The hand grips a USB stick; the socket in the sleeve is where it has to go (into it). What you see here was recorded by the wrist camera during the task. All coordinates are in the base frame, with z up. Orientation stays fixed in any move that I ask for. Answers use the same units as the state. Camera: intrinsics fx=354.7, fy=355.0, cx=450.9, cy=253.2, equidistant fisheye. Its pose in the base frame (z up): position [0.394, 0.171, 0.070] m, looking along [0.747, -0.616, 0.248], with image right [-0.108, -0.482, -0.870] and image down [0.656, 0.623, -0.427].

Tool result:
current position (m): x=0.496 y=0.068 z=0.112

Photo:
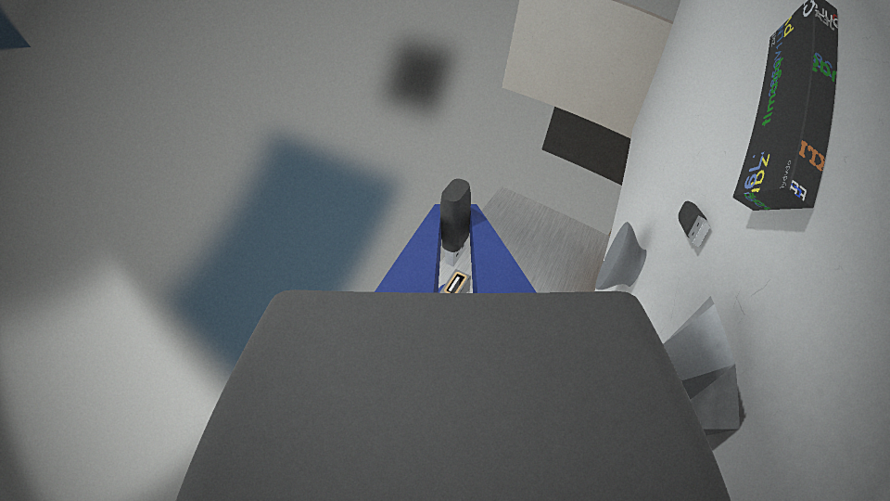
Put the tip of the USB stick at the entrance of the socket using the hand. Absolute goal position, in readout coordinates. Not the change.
x=0.523 y=0.063 z=0.111
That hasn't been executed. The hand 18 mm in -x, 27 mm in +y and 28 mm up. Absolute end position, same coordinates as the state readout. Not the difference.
x=0.478 y=0.095 z=0.140
